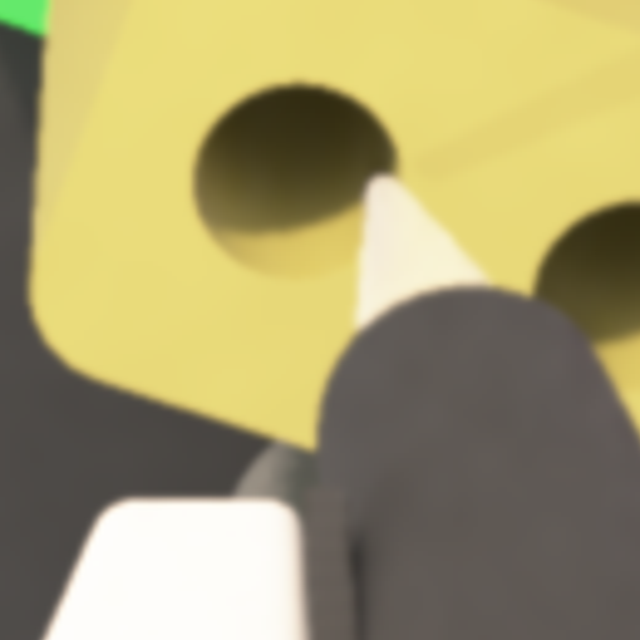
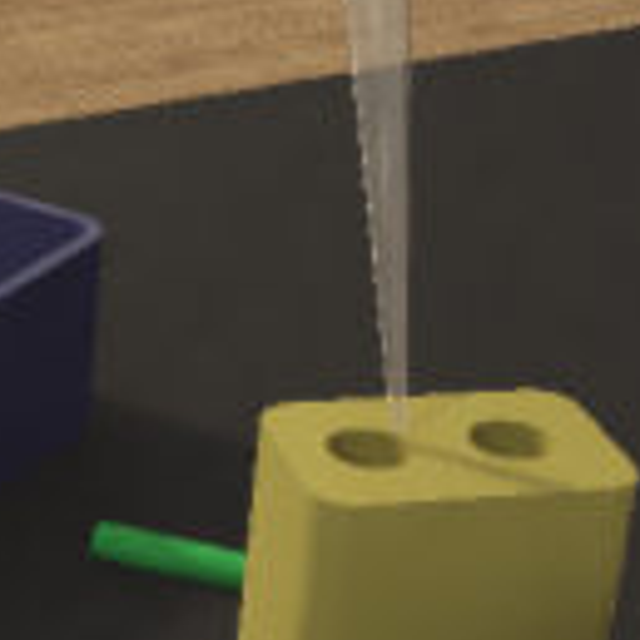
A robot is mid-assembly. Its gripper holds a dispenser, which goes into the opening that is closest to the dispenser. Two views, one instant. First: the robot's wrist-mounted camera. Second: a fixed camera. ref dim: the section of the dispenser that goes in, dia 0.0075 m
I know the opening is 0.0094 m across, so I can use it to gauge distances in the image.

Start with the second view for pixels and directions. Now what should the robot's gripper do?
Tilt the dispenser's back end 10 deg right and 10 deg to the near side, pivoting on its tip. Shift the dispenser 3 mm left and 3 mm to the near side. Then push it straight in.
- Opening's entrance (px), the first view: (297, 181)
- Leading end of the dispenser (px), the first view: (384, 193)
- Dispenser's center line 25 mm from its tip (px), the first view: (416, 285)
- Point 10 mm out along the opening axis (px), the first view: (304, 268)
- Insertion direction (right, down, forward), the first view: [0.00, -0.48, 0.88]
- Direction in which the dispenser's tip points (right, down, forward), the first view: [0.01, -0.26, 0.97]
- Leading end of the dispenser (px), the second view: (398, 431)
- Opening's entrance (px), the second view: (369, 448)
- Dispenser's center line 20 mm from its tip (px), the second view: (390, 249)
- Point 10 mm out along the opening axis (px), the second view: (380, 364)
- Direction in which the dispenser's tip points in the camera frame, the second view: [0.07, 0.97, 0.25]
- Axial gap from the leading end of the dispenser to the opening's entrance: 1 mm
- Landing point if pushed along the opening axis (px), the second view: (397, 441)
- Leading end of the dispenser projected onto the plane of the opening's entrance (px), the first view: (383, 183)
